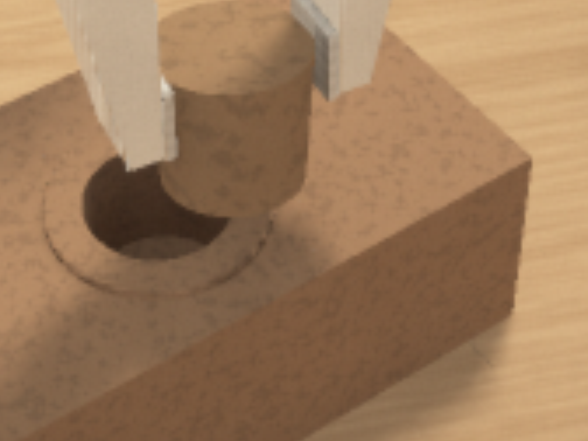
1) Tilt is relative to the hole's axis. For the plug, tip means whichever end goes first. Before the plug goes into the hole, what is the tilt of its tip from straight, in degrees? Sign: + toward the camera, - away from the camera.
+10°
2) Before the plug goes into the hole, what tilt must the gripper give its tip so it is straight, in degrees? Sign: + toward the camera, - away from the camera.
-10°
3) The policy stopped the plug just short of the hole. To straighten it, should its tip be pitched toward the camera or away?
Its tip should be pitched away from the camera.
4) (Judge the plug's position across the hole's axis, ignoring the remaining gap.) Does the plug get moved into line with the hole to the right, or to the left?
left
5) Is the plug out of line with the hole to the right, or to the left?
right
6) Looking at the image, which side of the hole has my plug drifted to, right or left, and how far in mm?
Right, 13 mm
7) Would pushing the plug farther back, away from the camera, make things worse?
No
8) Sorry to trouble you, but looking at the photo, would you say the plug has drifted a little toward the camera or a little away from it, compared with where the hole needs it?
toward
